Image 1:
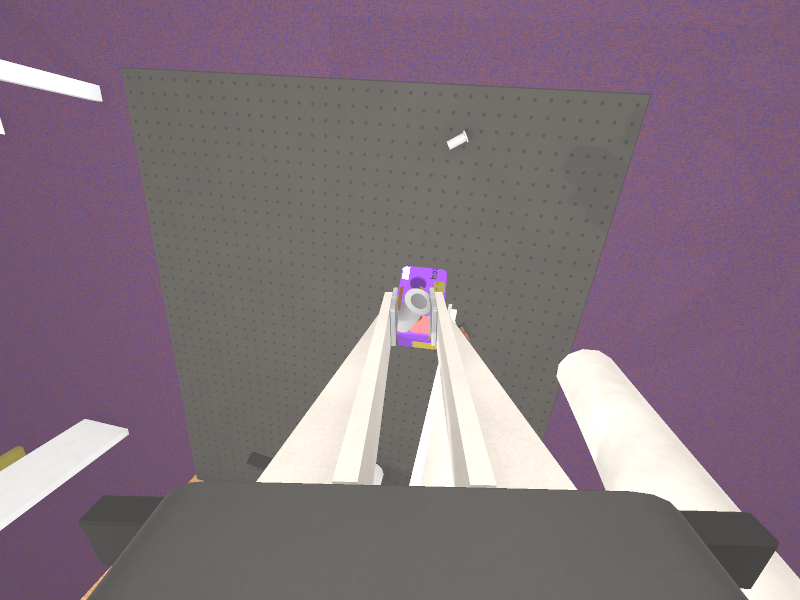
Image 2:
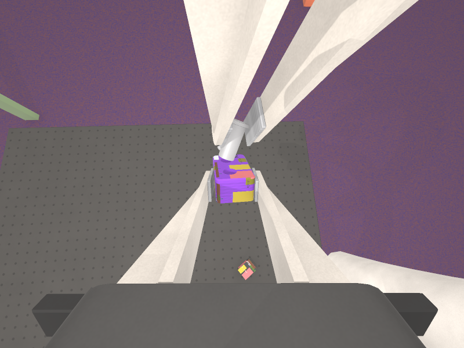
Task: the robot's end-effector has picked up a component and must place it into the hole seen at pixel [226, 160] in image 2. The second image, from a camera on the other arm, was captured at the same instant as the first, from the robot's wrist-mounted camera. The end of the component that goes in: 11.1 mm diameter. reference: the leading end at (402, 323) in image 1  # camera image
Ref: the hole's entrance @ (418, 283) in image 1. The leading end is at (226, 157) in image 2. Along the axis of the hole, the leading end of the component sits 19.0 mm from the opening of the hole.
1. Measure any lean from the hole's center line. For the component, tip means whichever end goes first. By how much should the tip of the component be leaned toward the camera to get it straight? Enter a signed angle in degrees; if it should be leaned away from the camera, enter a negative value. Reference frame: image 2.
-6°
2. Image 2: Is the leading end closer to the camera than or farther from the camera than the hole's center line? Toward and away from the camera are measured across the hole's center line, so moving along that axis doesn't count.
closer
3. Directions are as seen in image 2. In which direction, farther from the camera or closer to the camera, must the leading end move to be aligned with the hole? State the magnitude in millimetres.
41.0 mm farther
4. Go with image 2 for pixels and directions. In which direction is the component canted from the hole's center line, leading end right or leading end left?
left
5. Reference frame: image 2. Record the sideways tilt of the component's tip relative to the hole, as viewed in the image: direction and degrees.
Left, 20°
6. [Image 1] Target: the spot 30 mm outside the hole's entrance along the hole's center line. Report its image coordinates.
(418, 255)
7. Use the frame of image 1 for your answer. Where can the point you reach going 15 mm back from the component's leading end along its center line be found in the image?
(411, 311)
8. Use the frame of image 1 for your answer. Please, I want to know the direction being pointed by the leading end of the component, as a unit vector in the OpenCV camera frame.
[-0.32, 0.49, 0.81]
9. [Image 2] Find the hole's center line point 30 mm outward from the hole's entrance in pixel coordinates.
(226, 127)
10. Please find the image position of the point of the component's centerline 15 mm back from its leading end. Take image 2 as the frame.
(233, 136)
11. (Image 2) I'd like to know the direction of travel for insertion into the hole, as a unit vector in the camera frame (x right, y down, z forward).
[-0.01, 0.89, 0.45]
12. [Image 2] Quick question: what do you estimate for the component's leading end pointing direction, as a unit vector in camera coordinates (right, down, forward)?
[-0.34, 0.88, 0.32]
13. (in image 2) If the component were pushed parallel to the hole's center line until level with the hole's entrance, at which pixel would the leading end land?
(226, 181)
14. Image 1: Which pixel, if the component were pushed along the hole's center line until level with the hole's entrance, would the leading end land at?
(403, 337)
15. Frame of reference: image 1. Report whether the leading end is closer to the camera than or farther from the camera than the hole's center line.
closer
